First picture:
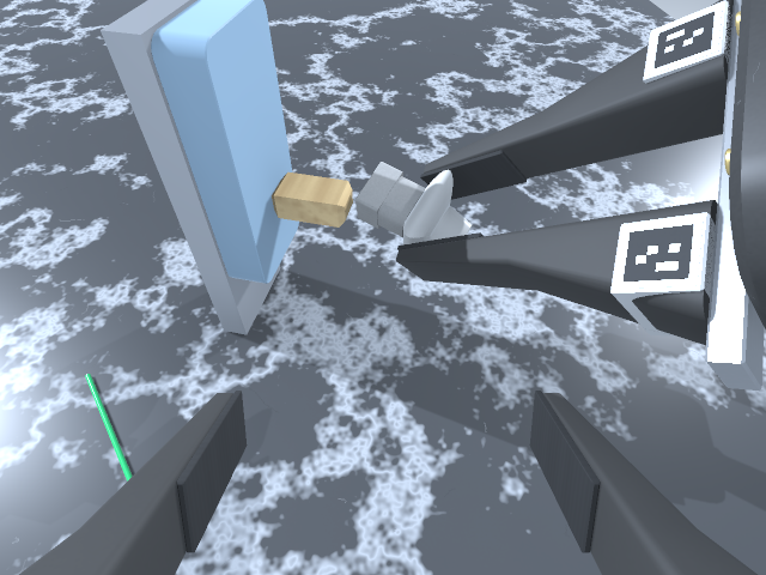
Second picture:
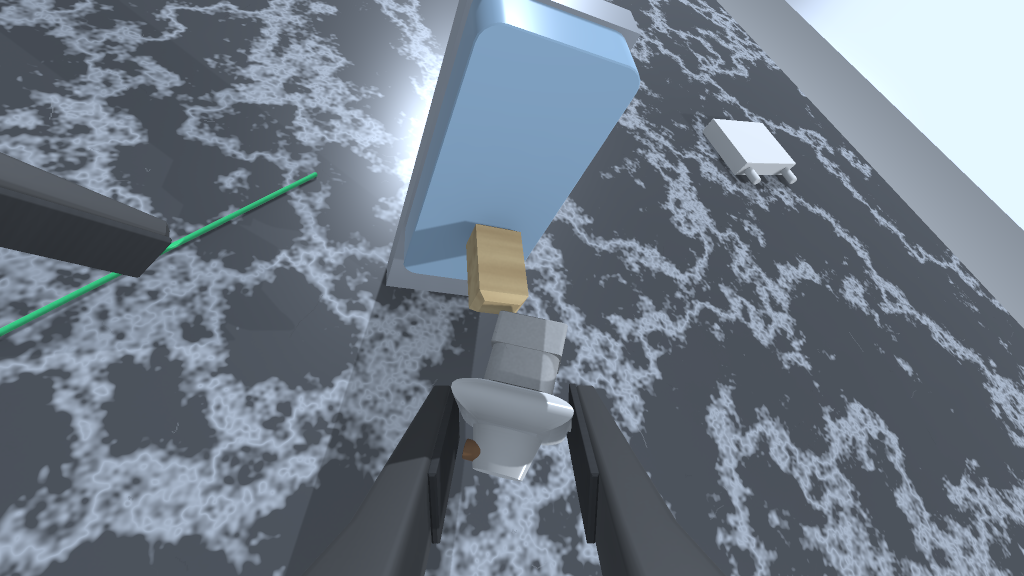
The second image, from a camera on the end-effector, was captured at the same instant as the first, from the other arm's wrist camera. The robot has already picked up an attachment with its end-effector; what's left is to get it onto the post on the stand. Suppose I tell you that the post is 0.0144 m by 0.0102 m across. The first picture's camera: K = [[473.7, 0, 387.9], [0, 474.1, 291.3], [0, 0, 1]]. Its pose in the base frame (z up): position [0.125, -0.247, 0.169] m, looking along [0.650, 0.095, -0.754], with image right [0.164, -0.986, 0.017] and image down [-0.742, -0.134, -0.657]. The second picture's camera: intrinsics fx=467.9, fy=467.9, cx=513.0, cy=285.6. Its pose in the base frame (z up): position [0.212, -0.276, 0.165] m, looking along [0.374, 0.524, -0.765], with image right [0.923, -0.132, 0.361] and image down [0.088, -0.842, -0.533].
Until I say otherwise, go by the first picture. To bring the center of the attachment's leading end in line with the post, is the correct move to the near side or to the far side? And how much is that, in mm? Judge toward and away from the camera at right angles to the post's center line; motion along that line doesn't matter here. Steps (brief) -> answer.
The first picture: leading end at (369, 190), post at (348, 204)
The second picture: leading end at (533, 327), post at (498, 308)
Let g be the gap along the axis, d the offset away from the first picture's camera, and s the offset downward in the first picture
s ≈ -6.3 mm
In the first picture it looks 6.8 mm out along the axis: 0.97 g + 0.23 d = 6.8
In the second picture it looks 9.1 mm across the axis (right is positive): 0.49 d - 0.87 s = 9.1
Solving: g = 5.3 mm, d = 7.4 mm
=> near side, 7.4 mm
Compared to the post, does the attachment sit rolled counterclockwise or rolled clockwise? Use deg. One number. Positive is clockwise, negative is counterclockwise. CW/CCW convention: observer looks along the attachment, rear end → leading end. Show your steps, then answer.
Across its leading end, its midline runs from (356, 209) to (382, 171)
Matched to the post, that would run from (356, 203) to (381, 177)
So it's rolled about 22° counterclockwise
=> -22
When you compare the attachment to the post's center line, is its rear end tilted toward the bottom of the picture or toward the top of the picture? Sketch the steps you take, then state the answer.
Leading end at (369, 190)
30 mm back along its center line: (440, 226)
If it were straight, that would be at (449, 202)
The difference has a component of 25.4 px toward the bottom of the picture
At about 2.79 px/mm, that's 25.4 / 2.79 = 9.1 mm
Its rear end leans asin(9.1 / 30) = 18° that way, so its leading end points toward the top of the picture
=> down
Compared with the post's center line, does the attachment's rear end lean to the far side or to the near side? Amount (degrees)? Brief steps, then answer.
If it were straight, the attachment would be seen about 79° from end-on
It's seen about 72° from end-on
Its rear end leans 79 - 72 = 7° to the near side, so its leading end points to the far side
=> near side, 7°
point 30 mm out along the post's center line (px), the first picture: (430, 217)
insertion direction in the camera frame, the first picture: [-0.98, -0.17, 0.12]
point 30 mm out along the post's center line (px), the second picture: (507, 413)
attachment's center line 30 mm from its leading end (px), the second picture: (507, 434)
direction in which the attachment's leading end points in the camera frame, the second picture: [0.24, -0.84, 0.49]
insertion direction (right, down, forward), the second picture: [-0.09, -0.84, 0.54]
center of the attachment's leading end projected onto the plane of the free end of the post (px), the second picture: (531, 311)
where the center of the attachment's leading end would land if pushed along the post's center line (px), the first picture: (355, 188)
